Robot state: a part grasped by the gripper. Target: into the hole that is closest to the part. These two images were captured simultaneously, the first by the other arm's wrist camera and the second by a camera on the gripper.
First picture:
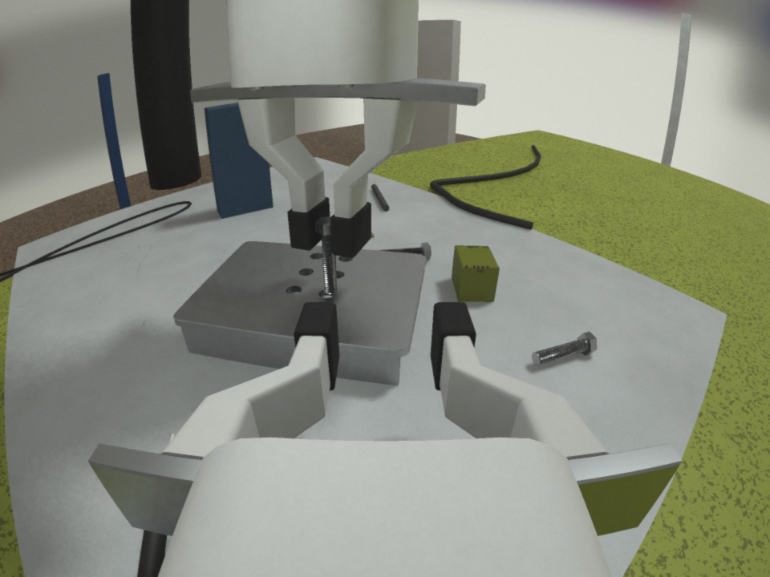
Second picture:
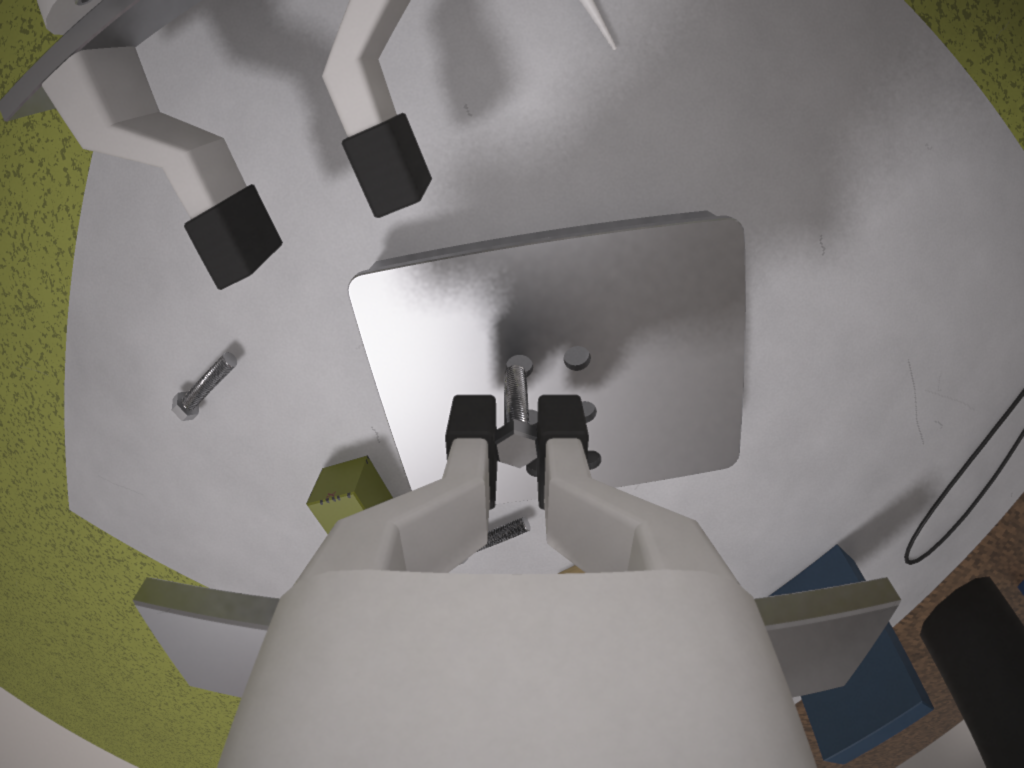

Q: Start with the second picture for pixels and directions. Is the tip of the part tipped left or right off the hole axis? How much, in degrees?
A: Left, 0.5°
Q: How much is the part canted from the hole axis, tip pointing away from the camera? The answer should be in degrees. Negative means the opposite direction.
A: -2.8
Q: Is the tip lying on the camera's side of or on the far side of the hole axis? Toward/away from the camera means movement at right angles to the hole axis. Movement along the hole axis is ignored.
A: Far side
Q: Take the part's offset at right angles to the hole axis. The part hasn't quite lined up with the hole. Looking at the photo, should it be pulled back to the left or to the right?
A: It should be pulled back to the right.
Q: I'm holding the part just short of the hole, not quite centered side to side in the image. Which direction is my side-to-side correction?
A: Rightward.
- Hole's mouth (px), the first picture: [326, 293]
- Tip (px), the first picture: [330, 291]
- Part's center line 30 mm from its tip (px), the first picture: [327, 227]
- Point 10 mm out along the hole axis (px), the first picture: [325, 273]
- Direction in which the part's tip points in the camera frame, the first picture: [-0.02, 0.88, 0.48]
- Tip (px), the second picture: [515, 373]
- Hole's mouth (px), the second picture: [519, 367]
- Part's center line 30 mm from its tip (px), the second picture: [516, 442]
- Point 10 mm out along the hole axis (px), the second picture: [519, 385]
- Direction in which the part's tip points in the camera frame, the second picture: [-0.01, -0.51, 0.86]
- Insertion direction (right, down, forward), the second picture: [0.00, -0.46, 0.89]
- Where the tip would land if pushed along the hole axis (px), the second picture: [515, 373]
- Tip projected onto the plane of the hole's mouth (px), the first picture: [330, 291]
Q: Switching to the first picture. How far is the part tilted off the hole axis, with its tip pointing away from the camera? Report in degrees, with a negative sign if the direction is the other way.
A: -2.7
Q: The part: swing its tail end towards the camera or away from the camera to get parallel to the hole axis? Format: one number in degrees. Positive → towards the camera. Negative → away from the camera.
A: 2.7
